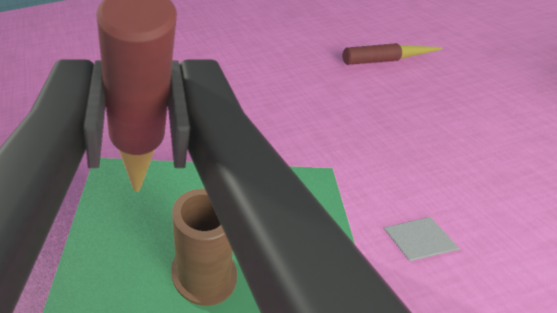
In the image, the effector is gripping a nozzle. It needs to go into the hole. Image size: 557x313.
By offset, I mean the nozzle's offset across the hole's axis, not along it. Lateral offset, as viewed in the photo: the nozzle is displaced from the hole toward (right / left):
Left

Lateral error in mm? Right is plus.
-19.8 mm

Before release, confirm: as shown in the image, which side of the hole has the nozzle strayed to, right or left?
Left

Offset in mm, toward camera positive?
-2.3 mm

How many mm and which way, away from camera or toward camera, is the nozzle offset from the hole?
2.3 mm away from the camera.

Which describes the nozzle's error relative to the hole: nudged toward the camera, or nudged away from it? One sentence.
It's nudged away from the camera.

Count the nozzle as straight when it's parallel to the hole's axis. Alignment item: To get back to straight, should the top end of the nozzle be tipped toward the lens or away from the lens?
The top end should be tipped 17° away from the lens.

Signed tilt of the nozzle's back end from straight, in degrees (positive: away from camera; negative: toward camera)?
-17°

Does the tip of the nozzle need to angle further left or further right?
Further right

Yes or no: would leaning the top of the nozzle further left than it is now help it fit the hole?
yes

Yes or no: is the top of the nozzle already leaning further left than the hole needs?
no
